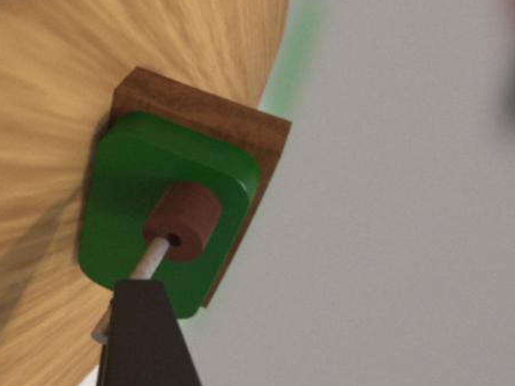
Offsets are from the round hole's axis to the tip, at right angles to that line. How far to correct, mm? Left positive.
-2 mm

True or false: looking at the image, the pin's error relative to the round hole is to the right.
False
